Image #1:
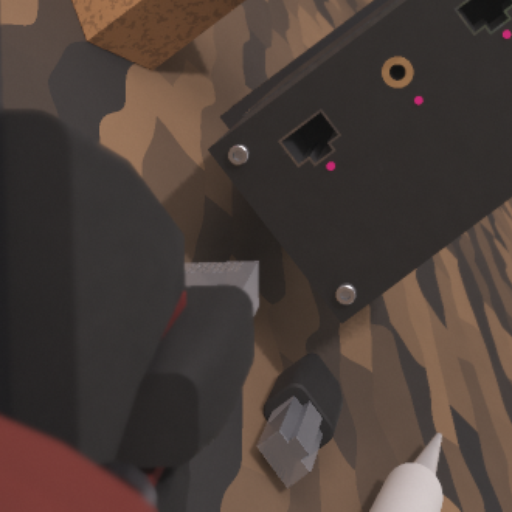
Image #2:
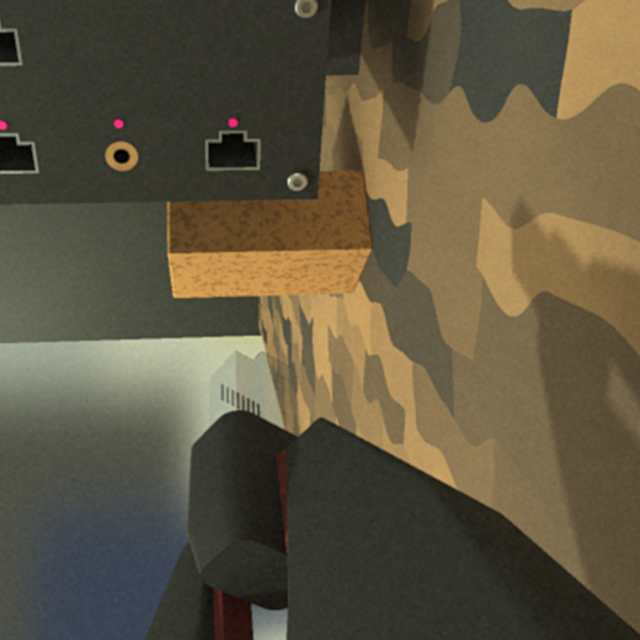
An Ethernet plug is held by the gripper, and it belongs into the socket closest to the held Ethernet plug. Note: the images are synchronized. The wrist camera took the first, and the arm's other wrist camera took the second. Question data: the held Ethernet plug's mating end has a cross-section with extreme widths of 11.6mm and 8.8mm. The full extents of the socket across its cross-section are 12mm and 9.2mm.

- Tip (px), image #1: [218, 284]
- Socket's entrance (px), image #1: [309, 138]
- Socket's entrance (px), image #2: [232, 154]
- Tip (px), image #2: [253, 379]
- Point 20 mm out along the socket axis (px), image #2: [236, 194]
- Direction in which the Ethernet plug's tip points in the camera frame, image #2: [-0.04, -0.55, 0.83]
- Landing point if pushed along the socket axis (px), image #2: [231, 150]
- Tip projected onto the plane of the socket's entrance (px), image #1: [313, 140]
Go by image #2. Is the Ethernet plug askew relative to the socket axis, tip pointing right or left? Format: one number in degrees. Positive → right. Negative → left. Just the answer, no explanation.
+2.0
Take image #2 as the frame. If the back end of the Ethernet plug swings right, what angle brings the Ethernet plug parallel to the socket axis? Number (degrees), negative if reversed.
+2.0
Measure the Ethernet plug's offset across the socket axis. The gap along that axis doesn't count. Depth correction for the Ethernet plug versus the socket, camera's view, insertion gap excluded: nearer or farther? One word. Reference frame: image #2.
farther
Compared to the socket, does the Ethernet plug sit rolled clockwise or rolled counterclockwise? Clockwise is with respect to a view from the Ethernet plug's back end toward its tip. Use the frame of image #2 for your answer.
Clockwise
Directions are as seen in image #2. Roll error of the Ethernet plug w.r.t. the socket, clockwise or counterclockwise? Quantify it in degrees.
36.2° clockwise
